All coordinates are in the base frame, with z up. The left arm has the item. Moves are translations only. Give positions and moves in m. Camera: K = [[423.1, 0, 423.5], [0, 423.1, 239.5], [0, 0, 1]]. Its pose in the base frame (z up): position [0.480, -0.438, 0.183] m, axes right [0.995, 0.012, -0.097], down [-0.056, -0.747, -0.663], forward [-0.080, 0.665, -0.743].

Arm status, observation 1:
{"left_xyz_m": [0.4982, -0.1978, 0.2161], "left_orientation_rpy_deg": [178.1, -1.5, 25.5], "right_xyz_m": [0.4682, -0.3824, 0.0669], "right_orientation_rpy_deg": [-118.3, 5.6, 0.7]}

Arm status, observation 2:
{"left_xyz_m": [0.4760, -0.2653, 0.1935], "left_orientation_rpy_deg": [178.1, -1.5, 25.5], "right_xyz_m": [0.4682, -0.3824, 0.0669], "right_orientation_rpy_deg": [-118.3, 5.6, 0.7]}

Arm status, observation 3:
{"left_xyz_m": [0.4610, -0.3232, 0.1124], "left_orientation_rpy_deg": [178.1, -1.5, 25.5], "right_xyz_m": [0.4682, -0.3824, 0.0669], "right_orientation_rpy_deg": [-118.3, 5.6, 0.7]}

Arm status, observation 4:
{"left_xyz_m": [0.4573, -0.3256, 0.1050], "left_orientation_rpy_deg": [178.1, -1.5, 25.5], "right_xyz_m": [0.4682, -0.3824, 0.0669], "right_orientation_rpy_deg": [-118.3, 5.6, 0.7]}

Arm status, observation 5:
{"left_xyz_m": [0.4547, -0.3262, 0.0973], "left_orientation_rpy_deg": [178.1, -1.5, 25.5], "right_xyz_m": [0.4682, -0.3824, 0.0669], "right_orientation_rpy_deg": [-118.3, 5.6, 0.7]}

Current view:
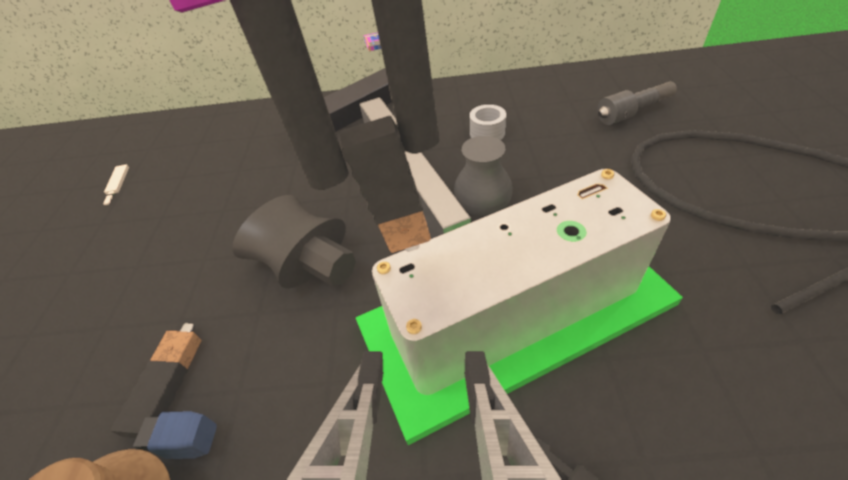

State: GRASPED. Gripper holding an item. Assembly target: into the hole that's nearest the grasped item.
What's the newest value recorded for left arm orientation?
[178.1, -1.5, 25.5]
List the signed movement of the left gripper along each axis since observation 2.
[-0.0213, -0.0609, -0.0962]
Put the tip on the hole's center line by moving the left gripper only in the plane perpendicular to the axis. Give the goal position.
[0.4509, -0.3276, 0.0973]
